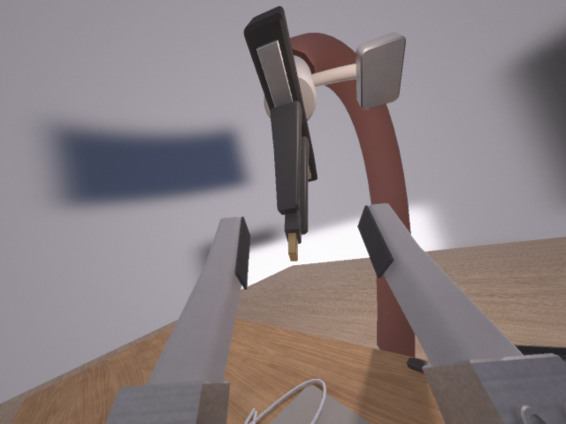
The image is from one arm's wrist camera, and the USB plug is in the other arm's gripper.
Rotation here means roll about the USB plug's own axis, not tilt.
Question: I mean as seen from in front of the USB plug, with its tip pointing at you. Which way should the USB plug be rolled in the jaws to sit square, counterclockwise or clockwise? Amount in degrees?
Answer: 8.7° counterclockwise
